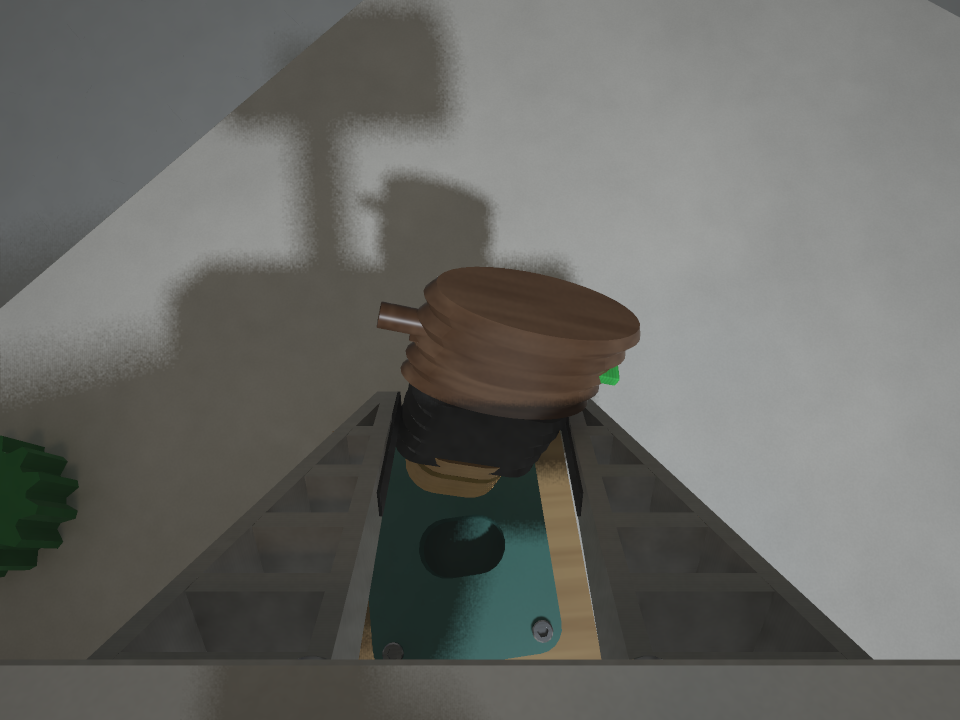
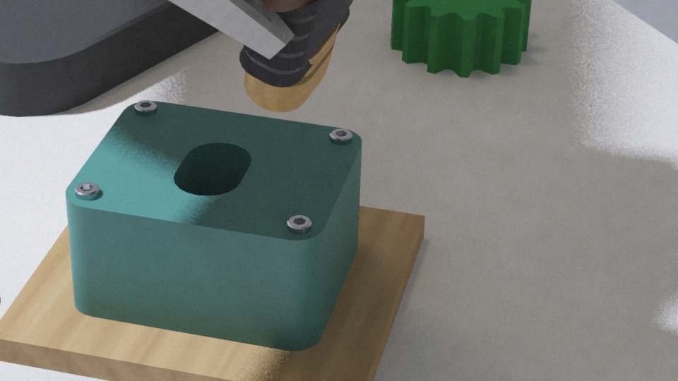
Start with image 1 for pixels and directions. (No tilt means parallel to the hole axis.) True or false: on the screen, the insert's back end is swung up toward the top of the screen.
True

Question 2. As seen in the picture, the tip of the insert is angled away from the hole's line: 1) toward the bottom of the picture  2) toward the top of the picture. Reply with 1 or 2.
1

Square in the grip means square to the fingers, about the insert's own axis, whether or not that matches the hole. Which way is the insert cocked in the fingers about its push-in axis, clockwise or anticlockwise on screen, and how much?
clockwise, 2°

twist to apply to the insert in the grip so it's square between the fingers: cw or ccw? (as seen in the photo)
ccw

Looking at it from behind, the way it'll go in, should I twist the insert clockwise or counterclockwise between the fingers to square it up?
counterclockwise

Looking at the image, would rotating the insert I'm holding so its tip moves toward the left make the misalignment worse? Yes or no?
Yes

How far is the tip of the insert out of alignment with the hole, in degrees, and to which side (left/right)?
16 degrees, left

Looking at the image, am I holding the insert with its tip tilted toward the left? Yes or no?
Yes

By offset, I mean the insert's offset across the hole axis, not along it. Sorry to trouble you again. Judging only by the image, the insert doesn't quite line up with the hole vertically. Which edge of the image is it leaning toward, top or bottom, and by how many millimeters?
Top, 17.8 mm

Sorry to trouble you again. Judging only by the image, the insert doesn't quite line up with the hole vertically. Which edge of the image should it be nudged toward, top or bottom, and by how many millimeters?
Bottom, 17.8 mm

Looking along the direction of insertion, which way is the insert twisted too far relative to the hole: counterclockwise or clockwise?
clockwise

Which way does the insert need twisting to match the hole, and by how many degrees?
Counterclockwise, 12°

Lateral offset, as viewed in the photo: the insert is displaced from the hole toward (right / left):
Left

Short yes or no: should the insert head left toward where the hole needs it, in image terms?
No

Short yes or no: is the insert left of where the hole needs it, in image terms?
Yes
